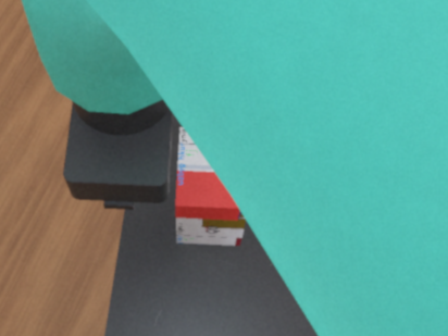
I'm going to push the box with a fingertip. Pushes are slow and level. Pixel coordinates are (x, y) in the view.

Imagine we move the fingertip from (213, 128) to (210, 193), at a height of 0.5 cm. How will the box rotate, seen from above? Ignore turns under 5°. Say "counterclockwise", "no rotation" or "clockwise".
no rotation
